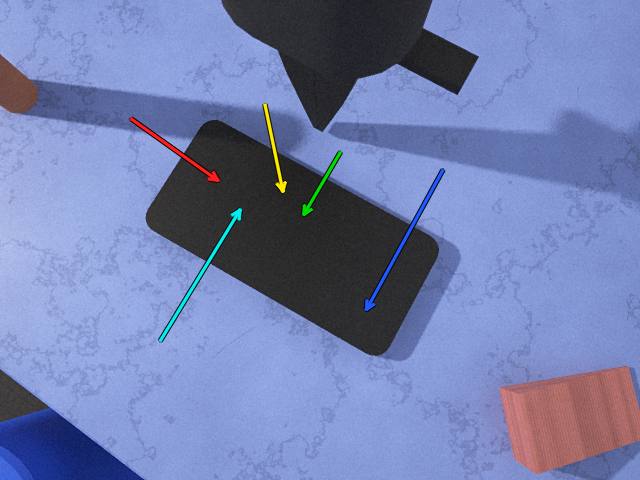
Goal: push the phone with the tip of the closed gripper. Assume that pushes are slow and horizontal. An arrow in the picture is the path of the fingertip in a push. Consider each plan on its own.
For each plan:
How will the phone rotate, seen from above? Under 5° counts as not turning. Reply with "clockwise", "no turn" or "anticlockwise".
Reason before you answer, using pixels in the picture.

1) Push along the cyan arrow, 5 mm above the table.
Center of mass: [291, 234]
Path: [160, 340] to [239, 210]
Looking along the push, its line passes 33 mm left of the center of mass.
Pushing on the left turns it clockwise.
Answer: clockwise

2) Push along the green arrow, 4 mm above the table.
Center of mass: [291, 234]
Path: [340, 152] to [303, 214]
The line of the push goes through the center of mass.
That leaves almost no lever to turn it.
Answer: no turn

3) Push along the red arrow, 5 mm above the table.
Center of mass: [291, 234]
Path: [131, 118] to [217, 180]
Looking along the push, its line passes 1 mm left of the center of mass.
That leaves almost no lever to turn it.
Answer: no turn
